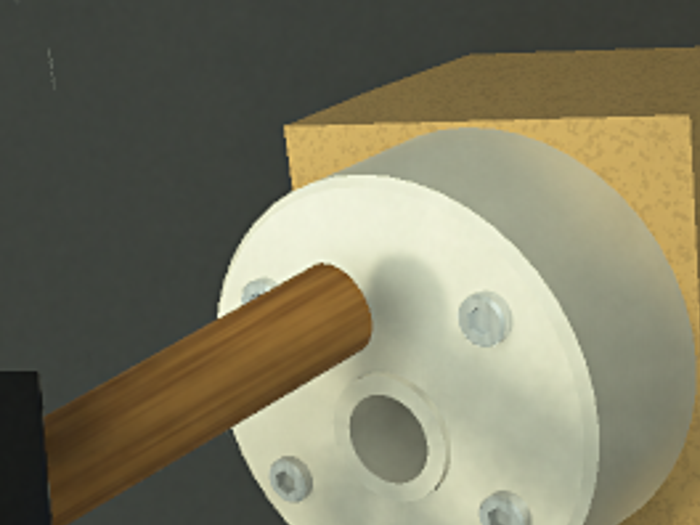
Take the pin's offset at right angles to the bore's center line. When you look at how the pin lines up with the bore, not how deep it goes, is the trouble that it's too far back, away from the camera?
No
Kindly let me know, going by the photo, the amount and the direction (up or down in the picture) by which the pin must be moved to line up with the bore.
Down, 16.3 mm
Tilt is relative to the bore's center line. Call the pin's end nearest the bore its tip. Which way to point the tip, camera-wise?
Away from the camera.
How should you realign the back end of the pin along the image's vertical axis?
Tilt it up
